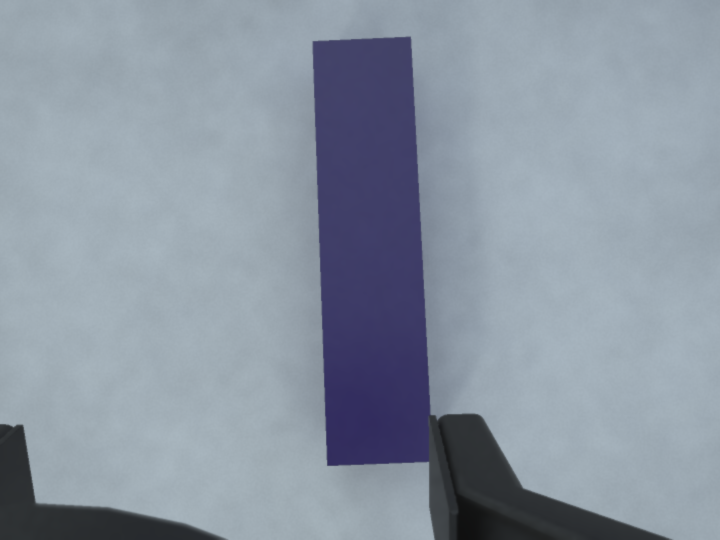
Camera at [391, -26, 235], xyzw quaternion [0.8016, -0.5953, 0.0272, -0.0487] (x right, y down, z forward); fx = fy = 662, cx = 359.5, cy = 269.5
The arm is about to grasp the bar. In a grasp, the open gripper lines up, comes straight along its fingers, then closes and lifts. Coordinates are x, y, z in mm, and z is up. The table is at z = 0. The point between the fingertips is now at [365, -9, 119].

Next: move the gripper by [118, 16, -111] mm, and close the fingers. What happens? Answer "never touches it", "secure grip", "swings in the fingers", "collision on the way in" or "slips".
secure grip

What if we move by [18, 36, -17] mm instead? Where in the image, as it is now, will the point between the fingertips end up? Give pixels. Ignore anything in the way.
[106, 309]

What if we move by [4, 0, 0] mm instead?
[236, 442]

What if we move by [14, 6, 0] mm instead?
[222, 375]

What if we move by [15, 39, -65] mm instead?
[160, 323]

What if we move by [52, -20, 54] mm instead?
[475, 104]

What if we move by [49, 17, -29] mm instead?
[251, 202]

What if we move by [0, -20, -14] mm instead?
[344, 483]
